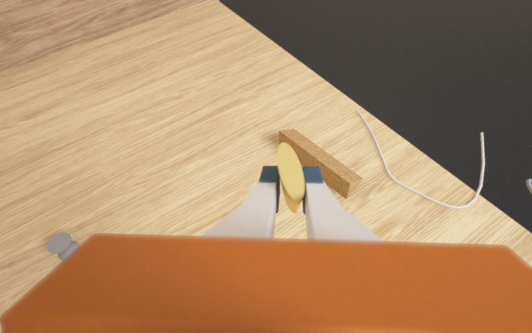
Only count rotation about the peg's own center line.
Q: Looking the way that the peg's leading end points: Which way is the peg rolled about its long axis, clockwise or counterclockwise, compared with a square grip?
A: counterclockwise
